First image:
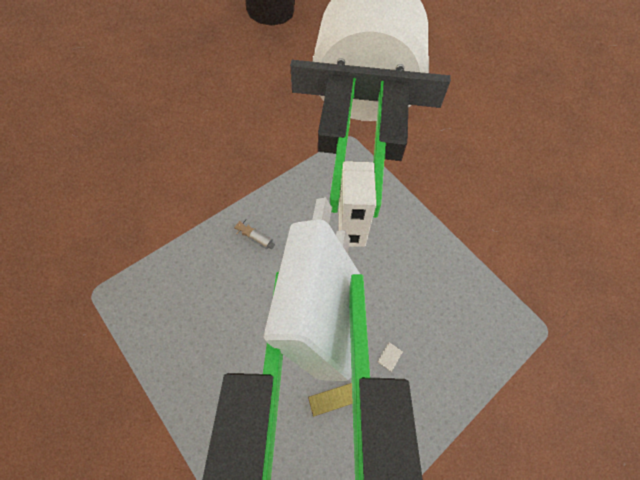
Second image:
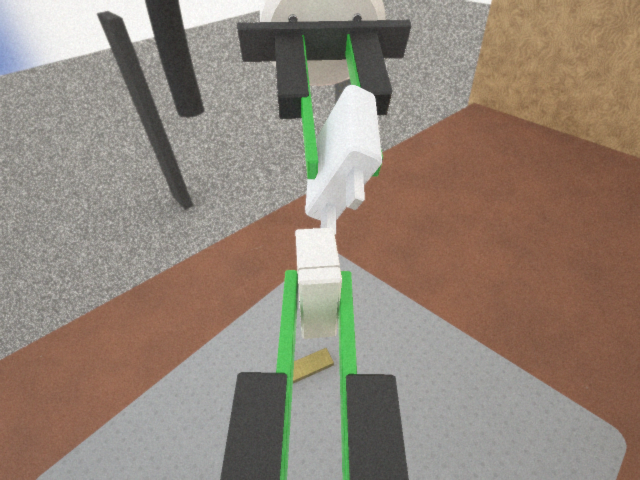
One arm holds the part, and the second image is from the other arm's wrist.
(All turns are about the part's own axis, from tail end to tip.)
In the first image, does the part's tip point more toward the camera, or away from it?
away
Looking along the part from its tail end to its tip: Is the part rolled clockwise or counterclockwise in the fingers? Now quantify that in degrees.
counterclockwise, 24°
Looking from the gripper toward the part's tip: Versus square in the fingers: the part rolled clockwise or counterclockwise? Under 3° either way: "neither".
counterclockwise
